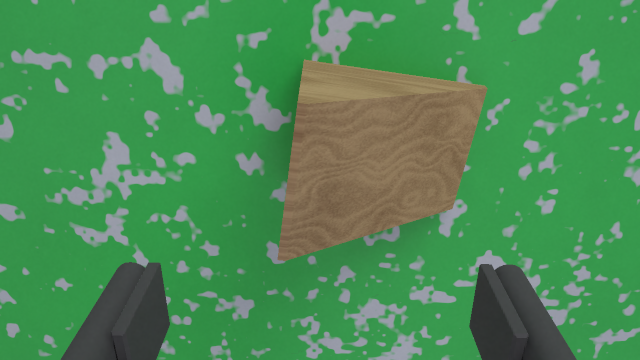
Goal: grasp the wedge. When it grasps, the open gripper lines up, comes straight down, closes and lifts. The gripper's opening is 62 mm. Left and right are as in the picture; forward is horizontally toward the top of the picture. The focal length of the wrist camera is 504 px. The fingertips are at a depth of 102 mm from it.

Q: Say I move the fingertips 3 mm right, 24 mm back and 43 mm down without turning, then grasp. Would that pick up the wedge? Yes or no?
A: No

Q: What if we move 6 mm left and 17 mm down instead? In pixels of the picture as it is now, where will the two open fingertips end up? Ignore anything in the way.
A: [159, 246] and [425, 248]

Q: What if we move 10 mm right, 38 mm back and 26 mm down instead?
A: [243, 342] and [464, 344]

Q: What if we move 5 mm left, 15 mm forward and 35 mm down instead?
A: [176, 158] and [422, 159]

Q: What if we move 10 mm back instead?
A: [172, 329] and [467, 331]

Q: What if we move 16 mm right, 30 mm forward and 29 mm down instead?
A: [255, 106] and [527, 107]

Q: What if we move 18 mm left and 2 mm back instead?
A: [78, 300] and [383, 302]
